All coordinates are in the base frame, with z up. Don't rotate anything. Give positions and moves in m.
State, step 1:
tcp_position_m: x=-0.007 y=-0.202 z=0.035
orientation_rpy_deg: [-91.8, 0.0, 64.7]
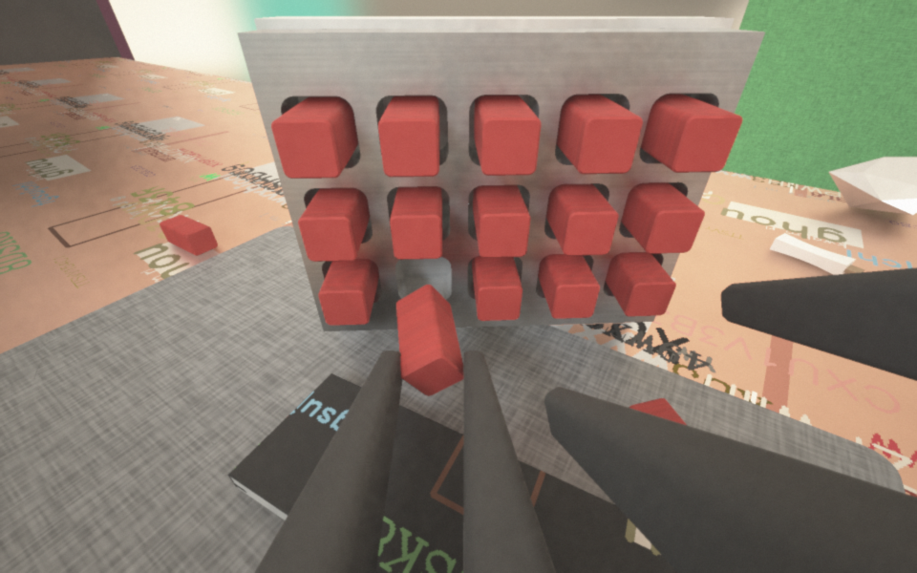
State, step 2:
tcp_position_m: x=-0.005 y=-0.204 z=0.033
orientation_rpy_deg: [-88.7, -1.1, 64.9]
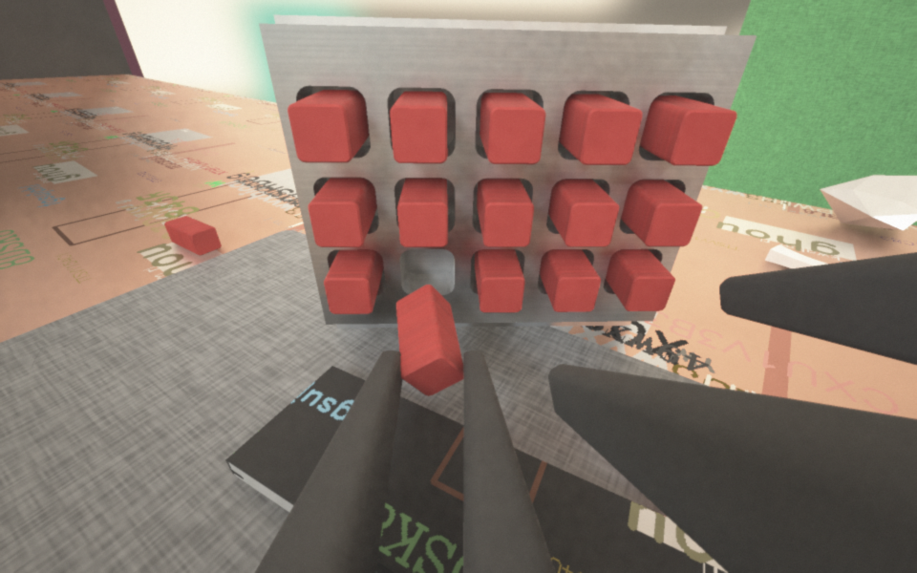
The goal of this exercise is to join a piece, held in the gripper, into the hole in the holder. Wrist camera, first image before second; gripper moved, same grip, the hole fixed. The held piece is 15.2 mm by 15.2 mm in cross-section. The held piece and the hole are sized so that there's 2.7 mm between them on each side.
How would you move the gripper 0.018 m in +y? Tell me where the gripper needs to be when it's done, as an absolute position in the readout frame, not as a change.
x=-0.005 y=-0.186 z=0.033
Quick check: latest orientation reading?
[-88.7, -1.1, 64.9]
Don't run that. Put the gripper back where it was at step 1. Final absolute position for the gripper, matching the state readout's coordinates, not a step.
x=-0.007 y=-0.202 z=0.035
